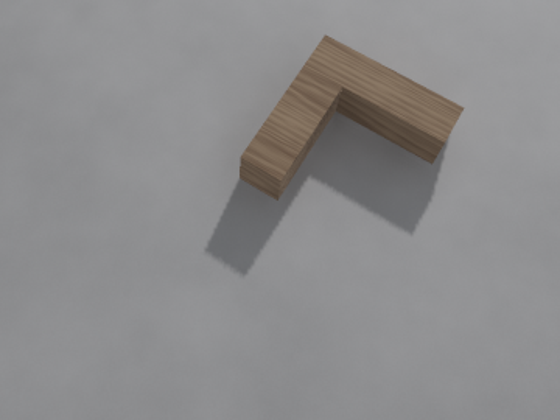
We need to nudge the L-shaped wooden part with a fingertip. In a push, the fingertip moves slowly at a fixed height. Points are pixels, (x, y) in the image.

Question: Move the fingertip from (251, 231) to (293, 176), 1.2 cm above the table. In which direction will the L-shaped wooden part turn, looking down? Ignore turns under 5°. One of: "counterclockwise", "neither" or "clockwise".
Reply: neither
